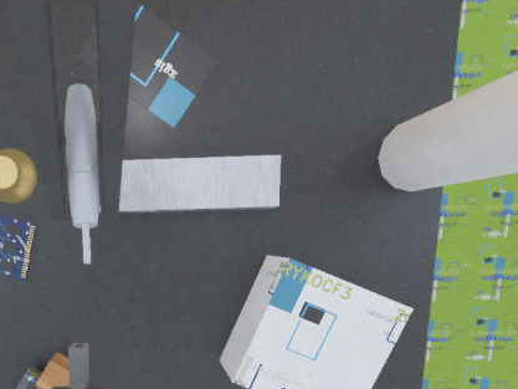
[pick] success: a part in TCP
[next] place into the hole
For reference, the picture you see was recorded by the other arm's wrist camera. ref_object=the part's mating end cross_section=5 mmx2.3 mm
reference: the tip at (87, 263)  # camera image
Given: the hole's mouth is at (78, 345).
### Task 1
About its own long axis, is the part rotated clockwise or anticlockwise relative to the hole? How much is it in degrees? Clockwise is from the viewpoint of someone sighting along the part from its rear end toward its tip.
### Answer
Can't tell exactly from this view: somewhere between 0° and 39° anticlockwise. A closer look or another angle would help.
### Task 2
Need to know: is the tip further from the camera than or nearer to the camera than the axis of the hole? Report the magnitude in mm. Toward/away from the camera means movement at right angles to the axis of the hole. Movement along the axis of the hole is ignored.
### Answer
nearer, 0.5 mm
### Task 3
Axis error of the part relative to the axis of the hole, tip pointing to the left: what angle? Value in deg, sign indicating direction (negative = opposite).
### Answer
-2
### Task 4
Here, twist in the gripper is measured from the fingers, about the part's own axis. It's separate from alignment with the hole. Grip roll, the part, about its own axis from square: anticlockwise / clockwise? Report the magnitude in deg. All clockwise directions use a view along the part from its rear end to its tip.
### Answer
Hard to tell from this view: somewhere between 20° clockwise and 19° anticlockwise. A closer look or another angle would help.
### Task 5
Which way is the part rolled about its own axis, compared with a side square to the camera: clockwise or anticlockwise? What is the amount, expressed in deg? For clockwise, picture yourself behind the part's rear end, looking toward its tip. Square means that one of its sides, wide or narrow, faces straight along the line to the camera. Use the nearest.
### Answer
Hard to tell from this view: somewhere between 20° clockwise and 19° anticlockwise. A closer look or another angle would help.
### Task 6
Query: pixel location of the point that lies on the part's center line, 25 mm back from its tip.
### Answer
(84, 190)
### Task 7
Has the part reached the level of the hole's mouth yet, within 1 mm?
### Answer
no
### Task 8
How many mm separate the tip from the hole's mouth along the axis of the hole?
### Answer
28.6 mm
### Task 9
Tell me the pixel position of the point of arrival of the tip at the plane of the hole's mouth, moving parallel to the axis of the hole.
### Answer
(88, 345)
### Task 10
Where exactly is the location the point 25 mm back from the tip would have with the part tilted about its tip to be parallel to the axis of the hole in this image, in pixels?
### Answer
(86, 189)
